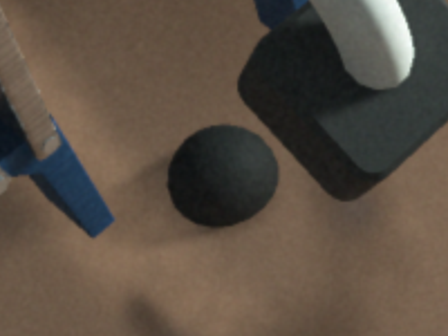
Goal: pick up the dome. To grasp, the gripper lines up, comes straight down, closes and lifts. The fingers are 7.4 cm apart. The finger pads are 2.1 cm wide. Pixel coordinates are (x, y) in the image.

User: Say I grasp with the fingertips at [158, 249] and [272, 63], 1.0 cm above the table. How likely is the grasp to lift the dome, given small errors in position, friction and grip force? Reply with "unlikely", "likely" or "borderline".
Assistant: borderline
